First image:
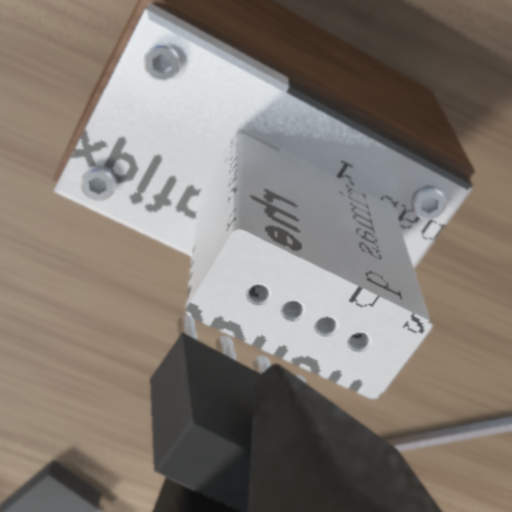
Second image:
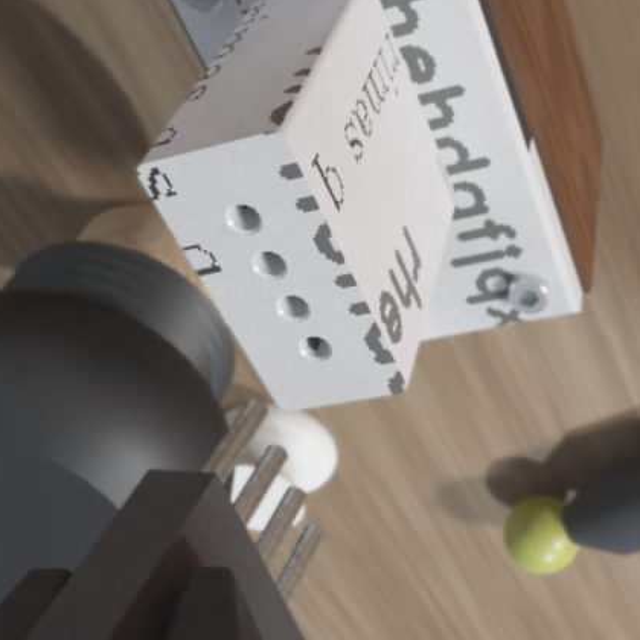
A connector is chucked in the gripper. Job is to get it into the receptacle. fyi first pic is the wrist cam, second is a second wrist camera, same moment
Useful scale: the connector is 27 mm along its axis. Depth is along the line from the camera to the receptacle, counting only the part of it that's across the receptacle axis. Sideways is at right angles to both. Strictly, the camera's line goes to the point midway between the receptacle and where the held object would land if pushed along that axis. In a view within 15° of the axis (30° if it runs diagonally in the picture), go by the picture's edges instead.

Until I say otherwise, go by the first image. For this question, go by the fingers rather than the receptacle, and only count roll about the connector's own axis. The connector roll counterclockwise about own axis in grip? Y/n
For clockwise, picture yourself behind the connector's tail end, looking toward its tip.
yes
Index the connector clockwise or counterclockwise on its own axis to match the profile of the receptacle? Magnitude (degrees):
counterclockwise, 5°
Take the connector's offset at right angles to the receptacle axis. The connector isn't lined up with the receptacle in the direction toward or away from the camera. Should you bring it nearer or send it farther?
Farther
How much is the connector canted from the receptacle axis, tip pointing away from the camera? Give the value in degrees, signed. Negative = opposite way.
+6
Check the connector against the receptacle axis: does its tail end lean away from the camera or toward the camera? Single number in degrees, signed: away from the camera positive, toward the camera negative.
-6
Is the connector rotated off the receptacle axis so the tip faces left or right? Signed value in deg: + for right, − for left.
-7
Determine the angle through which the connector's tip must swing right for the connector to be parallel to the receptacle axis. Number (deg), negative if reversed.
+7
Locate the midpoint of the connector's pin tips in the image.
(242, 353)
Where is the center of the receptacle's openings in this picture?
(309, 318)
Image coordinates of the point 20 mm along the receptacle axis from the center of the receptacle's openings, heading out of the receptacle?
(320, 415)
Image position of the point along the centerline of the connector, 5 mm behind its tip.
(247, 375)
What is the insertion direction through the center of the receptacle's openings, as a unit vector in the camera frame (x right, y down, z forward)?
[-0.04, -0.47, 0.88]
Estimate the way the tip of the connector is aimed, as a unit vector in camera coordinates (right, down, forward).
[-0.16, -0.36, 0.92]
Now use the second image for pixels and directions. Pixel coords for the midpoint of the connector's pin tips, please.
(287, 473)
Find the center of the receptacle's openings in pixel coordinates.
(281, 287)
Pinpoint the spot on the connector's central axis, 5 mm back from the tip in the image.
(263, 515)
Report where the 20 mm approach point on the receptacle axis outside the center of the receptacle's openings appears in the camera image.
(214, 440)
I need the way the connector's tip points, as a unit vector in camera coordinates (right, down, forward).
[0.27, -0.66, 0.71]
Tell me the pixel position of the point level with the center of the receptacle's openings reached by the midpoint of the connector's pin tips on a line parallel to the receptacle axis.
(326, 365)
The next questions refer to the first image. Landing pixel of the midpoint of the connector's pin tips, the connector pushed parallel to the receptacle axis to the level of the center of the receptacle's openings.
(243, 288)
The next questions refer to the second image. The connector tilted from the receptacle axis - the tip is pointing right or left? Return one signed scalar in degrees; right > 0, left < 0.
+9
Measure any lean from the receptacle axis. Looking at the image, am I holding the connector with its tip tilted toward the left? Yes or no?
No
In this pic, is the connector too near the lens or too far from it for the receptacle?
Too far
